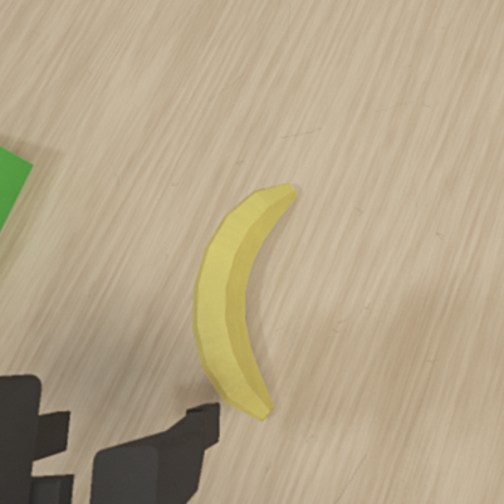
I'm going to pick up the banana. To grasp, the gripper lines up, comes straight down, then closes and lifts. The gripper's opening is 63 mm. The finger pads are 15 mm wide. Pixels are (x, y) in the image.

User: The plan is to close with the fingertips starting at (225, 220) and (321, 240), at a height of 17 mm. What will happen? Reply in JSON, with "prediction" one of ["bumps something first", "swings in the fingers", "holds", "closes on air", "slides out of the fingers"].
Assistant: {"prediction": "bumps something first"}
